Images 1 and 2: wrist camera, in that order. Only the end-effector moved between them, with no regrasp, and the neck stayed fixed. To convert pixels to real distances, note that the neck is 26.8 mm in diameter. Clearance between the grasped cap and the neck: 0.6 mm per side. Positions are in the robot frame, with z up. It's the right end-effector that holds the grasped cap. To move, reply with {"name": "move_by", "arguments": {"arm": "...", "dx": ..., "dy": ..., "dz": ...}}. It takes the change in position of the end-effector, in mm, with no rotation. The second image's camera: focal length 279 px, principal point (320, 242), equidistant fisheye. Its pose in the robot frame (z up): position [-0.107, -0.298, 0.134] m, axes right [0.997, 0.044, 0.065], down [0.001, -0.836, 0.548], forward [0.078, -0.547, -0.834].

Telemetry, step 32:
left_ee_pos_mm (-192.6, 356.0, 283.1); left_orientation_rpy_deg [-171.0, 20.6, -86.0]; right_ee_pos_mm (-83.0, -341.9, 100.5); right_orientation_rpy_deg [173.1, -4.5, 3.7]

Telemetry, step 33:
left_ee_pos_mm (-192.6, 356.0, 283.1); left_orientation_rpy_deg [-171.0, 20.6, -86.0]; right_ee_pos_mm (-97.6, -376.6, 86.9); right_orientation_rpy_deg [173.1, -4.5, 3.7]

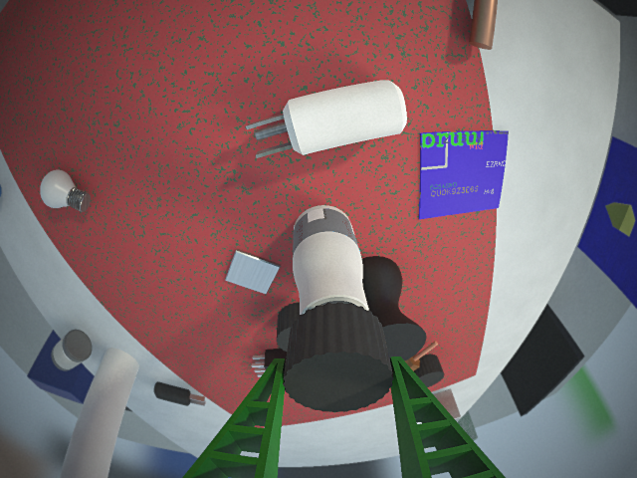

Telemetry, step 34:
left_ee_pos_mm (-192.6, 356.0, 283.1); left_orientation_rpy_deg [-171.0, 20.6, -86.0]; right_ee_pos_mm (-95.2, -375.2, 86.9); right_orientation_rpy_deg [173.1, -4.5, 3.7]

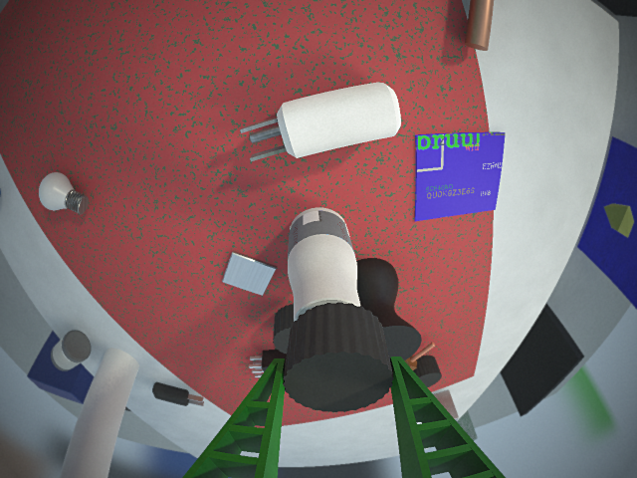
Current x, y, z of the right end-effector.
(-95.2, -375.2, 86.9)

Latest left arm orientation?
[-171.0, 20.6, -86.0]
